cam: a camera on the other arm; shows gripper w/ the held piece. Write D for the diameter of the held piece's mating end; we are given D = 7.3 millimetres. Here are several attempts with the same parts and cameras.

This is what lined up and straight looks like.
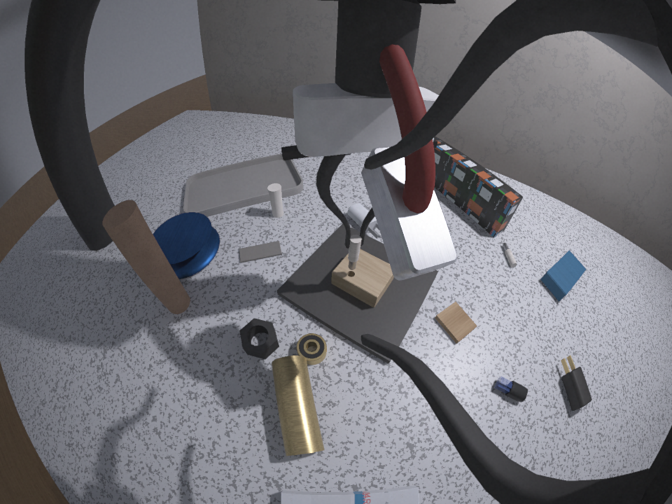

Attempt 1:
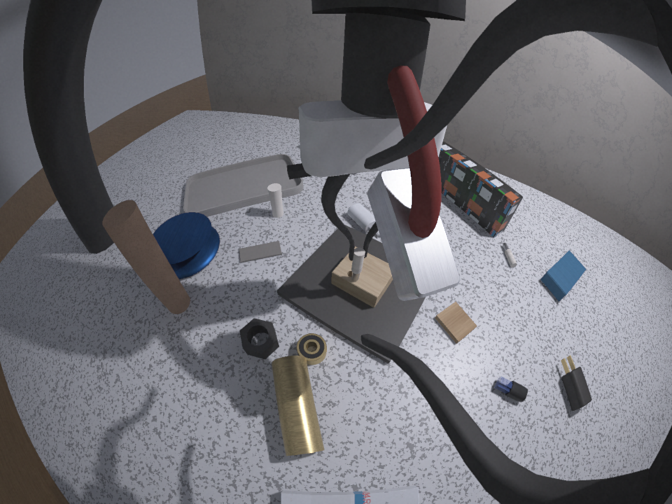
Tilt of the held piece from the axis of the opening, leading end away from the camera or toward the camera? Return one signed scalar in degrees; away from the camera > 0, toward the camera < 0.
0
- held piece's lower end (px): (355, 278)

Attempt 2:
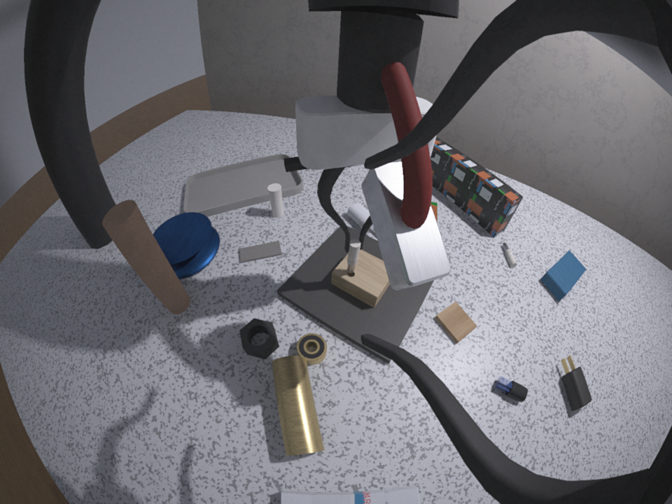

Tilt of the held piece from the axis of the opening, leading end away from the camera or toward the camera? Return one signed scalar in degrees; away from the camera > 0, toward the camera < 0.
0
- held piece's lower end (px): (350, 271)

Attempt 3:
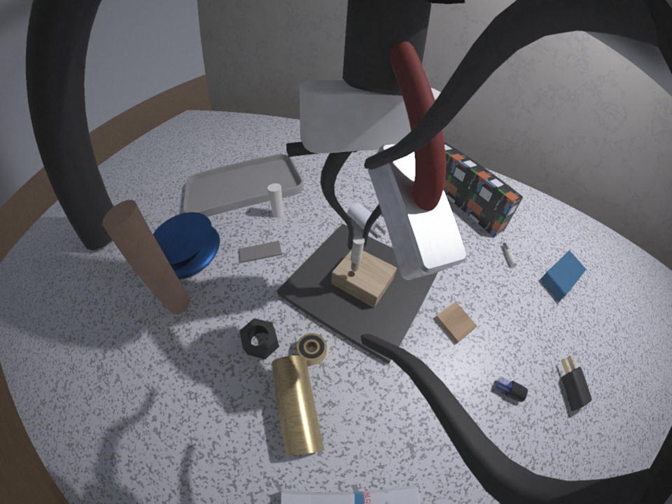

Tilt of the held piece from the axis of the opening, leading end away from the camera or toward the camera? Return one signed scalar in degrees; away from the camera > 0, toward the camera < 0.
0
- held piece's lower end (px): (354, 269)

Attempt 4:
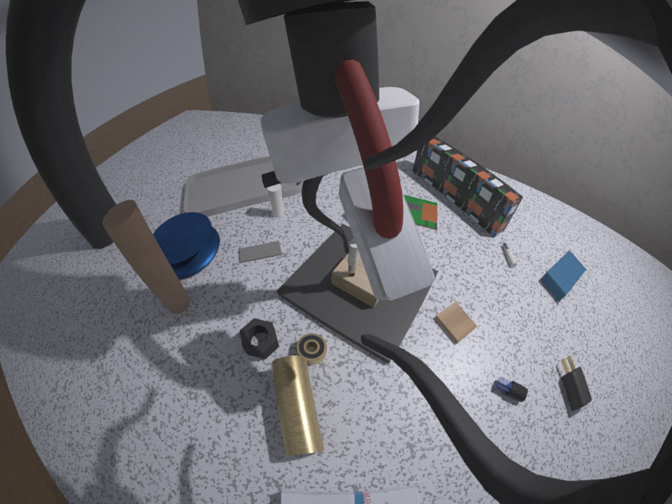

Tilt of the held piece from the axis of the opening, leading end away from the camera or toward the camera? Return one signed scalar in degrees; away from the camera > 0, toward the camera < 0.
0
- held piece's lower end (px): (351, 271)

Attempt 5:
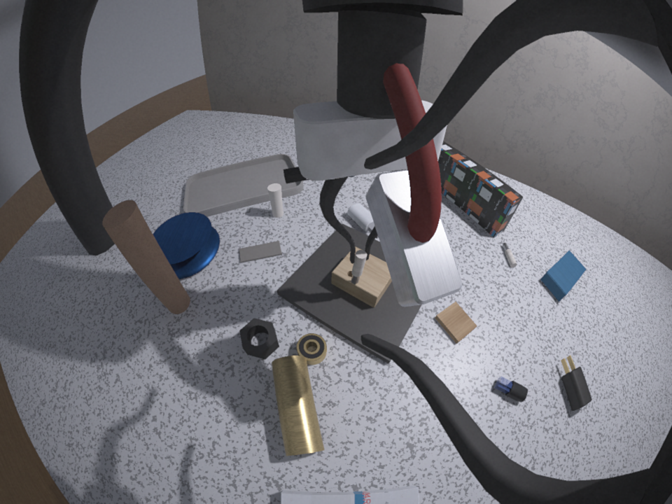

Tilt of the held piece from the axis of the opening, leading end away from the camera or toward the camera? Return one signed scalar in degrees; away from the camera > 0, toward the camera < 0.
-1
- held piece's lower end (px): (354, 281)

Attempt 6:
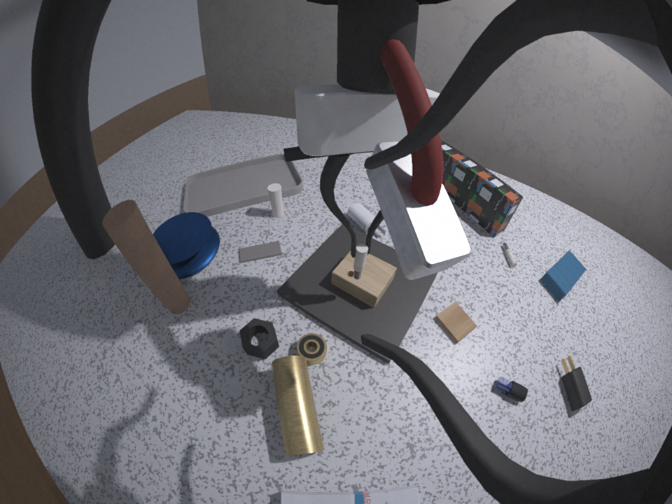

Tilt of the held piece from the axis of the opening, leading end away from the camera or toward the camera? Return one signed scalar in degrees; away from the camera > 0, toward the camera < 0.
0
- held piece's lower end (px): (356, 277)

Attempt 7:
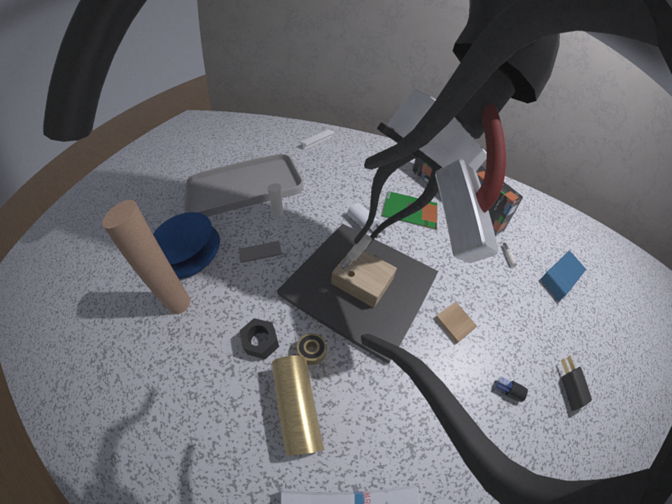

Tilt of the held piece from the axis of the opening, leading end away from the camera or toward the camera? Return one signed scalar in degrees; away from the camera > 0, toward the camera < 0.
-17
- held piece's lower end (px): (343, 267)
